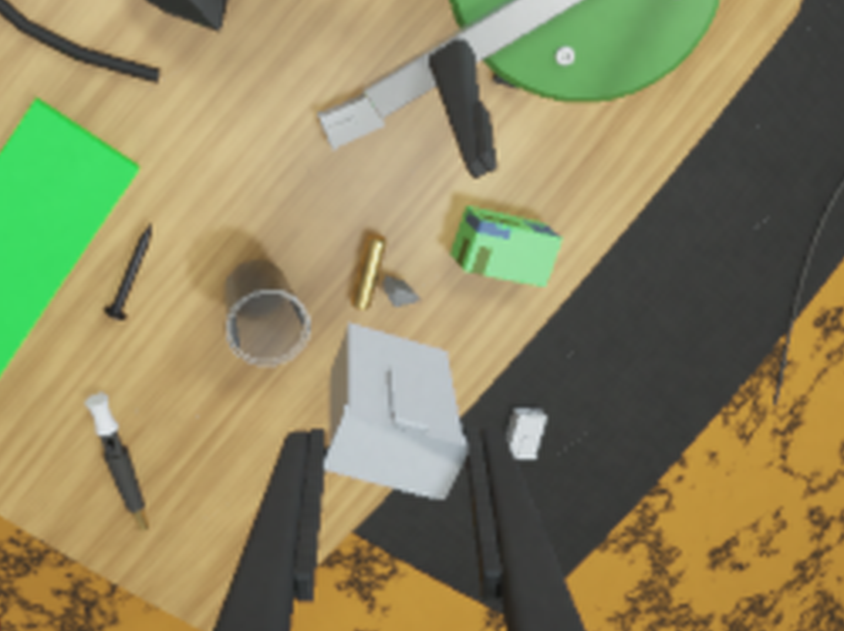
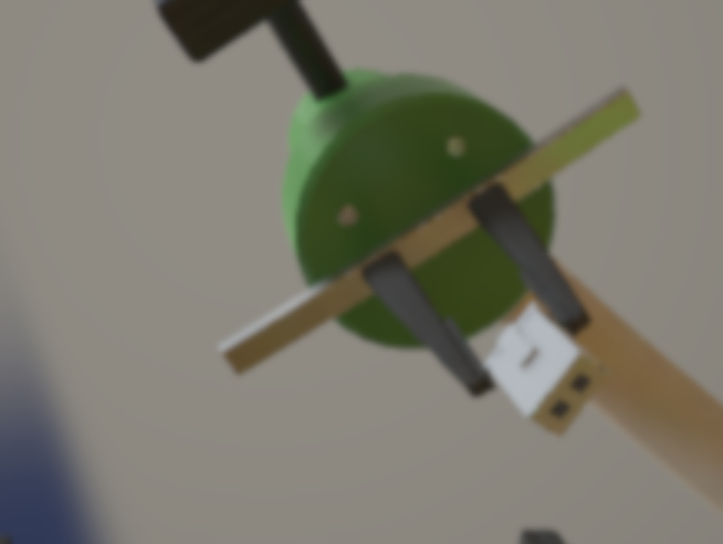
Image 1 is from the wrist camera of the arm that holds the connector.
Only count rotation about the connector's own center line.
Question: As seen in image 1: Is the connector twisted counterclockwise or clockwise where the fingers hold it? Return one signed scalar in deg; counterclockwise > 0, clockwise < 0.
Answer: -21
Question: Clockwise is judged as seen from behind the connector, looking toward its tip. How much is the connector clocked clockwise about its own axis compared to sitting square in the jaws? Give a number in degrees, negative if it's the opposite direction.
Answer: 21
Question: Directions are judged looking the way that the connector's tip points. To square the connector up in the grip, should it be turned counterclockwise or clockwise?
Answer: Counterclockwise
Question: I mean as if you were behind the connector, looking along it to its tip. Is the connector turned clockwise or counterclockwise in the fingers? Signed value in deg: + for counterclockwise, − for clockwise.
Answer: -21
